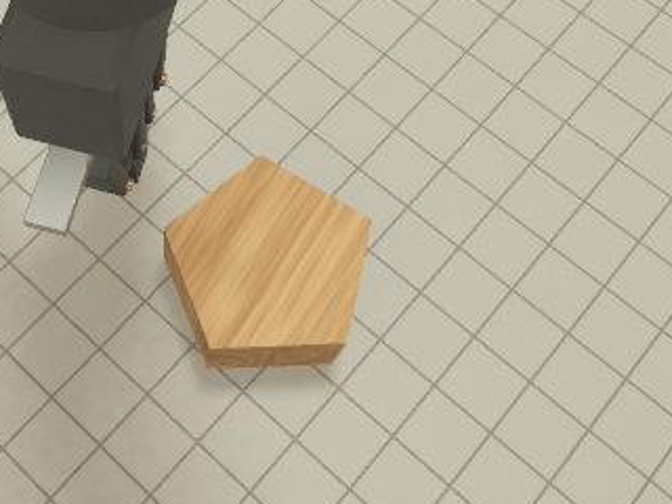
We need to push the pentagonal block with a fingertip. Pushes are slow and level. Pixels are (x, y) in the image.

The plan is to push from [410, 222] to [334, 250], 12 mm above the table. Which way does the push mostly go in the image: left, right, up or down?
left

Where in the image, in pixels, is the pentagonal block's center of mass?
[266, 270]

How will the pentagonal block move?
It slides along with almost no turn.
